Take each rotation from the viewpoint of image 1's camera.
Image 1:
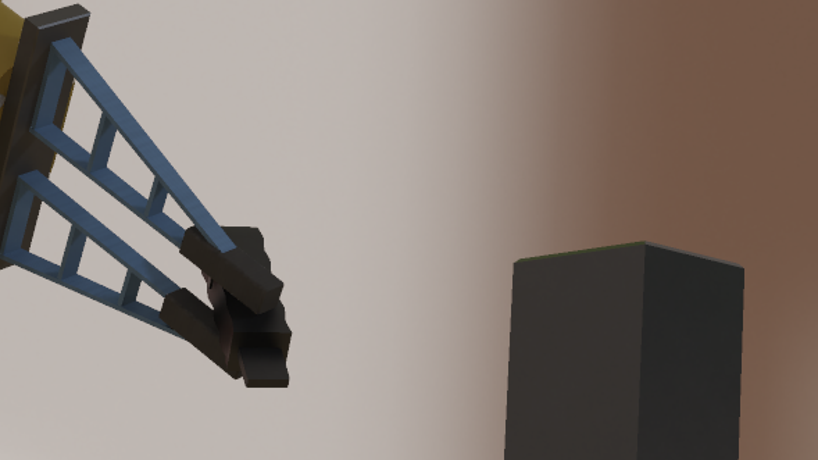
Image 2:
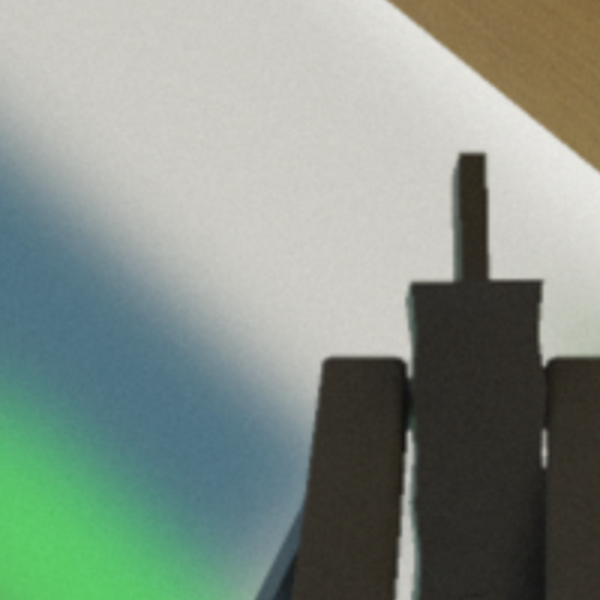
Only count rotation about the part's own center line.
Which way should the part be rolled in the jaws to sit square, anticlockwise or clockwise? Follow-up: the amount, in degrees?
clockwise, 7°
